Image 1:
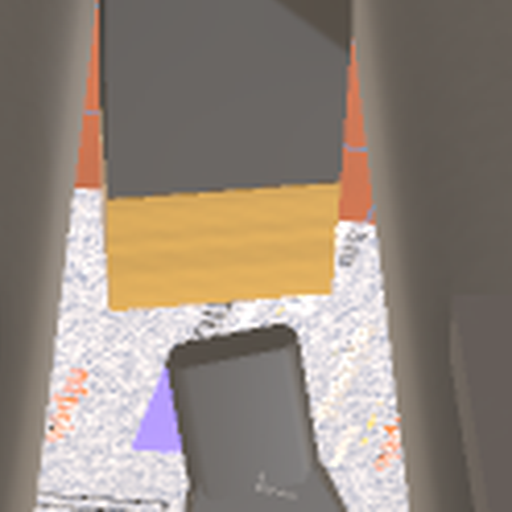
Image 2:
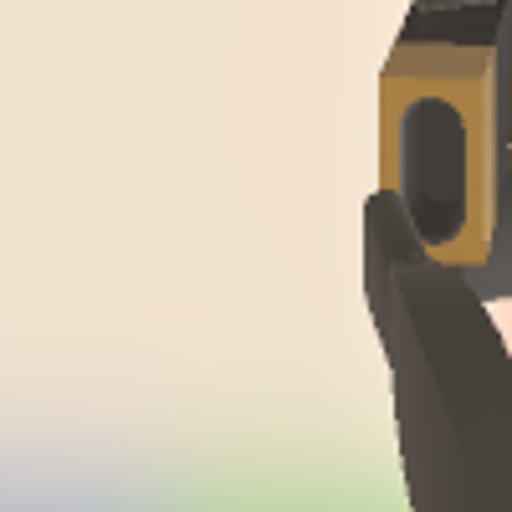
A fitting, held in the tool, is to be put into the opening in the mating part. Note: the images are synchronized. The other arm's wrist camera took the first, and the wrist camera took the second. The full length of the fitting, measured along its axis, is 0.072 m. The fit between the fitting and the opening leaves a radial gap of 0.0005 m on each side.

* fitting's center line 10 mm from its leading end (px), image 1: (254, 474)
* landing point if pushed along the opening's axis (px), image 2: (403, 194)
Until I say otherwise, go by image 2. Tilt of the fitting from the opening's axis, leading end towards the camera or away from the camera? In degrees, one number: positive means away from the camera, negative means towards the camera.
-2.7
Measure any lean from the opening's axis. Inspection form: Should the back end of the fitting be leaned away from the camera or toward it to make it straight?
The back end should be leaned 2.7° toward the camera.
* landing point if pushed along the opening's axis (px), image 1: (236, 223)
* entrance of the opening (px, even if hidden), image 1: (214, 252)
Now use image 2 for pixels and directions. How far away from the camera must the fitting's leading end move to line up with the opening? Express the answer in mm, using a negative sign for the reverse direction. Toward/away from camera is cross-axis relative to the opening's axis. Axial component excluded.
-2.2
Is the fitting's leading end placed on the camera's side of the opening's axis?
no
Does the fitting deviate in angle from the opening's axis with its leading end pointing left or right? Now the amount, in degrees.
18.4° left
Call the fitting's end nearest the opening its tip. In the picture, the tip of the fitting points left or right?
left
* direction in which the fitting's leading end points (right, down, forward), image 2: [-0.25, -0.41, 0.88]
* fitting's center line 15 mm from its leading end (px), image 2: (429, 364)
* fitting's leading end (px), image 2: (384, 248)
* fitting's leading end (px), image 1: (231, 345)
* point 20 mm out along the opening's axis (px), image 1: (207, 458)
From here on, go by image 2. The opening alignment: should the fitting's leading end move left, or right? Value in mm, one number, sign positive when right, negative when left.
1.4
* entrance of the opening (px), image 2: (432, 171)
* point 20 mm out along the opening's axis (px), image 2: (400, 270)
